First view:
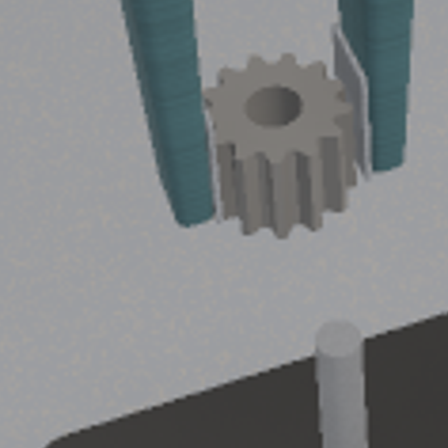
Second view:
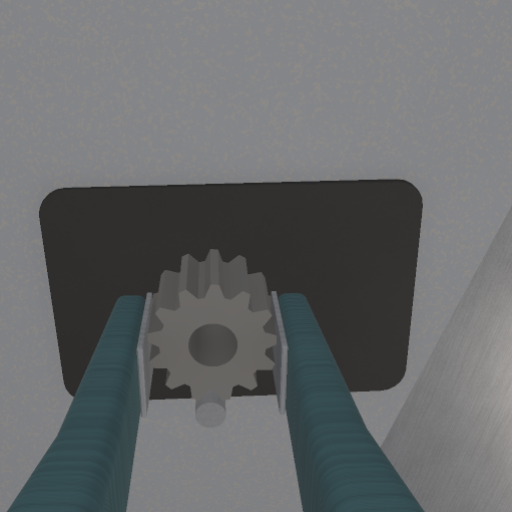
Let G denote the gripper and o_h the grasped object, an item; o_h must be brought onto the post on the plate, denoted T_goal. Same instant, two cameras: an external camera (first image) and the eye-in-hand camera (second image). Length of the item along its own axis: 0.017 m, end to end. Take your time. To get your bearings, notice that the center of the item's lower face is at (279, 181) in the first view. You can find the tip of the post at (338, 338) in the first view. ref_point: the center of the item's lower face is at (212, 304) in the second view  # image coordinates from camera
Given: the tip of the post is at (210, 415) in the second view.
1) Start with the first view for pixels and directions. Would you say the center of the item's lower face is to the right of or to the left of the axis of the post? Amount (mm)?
left, 7.5 mm
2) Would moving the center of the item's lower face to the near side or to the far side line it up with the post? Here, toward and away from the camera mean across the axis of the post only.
near side
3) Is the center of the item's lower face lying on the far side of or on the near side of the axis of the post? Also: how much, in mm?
far side, 30.4 mm
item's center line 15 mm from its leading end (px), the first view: (274, 117)
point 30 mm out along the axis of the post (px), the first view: (329, 205)
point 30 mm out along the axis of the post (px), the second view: (211, 505)
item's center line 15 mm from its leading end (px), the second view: (212, 339)
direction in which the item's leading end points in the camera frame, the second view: [-0.05, -0.42, 0.90]
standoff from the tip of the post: 3.9 mm
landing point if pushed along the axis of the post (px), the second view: (212, 296)
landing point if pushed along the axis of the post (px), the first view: (281, 197)
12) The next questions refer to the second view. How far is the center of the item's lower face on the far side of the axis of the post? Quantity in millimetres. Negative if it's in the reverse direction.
-31.3
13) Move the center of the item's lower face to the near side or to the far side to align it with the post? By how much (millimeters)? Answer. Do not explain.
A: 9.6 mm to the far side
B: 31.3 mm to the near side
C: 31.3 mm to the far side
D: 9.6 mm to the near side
C
